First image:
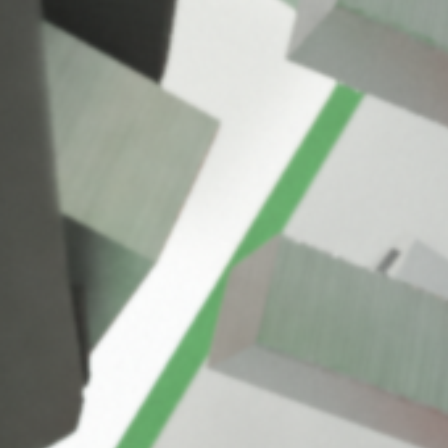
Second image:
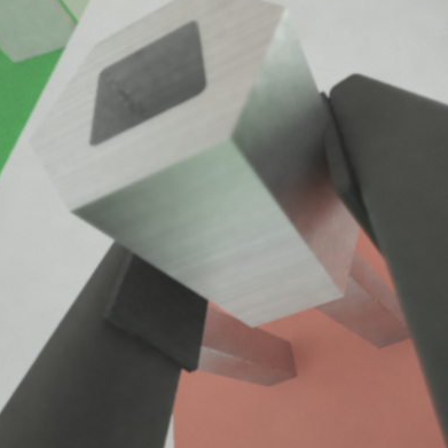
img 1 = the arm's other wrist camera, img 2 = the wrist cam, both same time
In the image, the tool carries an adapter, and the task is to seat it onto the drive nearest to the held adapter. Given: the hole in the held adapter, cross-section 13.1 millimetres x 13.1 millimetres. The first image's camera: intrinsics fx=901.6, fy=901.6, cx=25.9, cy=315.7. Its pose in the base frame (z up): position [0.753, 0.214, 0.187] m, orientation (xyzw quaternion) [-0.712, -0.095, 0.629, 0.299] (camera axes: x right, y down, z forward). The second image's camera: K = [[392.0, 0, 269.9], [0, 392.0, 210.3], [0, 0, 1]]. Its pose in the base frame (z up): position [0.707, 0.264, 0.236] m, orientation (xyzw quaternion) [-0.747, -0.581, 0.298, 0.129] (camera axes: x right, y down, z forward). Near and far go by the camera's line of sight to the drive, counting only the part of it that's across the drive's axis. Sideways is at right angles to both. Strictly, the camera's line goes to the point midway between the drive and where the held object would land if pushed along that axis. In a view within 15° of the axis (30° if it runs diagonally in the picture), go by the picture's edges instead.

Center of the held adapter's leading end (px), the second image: (280, 241)
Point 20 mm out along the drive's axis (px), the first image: (67, 236)
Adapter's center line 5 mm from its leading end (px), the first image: (97, 219)
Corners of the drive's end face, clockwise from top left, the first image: (230, 269), (282, 229), (255, 343), (204, 370)
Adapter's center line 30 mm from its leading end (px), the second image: (187, 129)
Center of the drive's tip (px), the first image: (242, 303)
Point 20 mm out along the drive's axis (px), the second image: (253, 209)
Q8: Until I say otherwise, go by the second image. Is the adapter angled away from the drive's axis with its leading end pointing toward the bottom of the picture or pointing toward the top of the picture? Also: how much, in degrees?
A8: Down, 6 deg
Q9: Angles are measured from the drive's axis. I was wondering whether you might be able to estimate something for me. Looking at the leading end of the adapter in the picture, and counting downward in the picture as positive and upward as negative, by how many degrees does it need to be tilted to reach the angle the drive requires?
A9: -6°
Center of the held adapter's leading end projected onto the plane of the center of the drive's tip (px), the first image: (258, 288)
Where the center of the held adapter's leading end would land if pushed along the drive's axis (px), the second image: (312, 267)
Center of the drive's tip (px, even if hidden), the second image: (305, 252)
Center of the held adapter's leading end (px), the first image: (140, 242)
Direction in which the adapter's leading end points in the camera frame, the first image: [0.88, 0.47, 0.07]
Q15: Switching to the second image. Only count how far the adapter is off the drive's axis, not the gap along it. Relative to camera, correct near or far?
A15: Far
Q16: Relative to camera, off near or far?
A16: Near
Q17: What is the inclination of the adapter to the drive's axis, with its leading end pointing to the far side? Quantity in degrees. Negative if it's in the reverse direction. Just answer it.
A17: 5
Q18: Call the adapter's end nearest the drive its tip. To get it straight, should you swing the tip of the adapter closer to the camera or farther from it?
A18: closer
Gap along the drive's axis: 13.1 mm
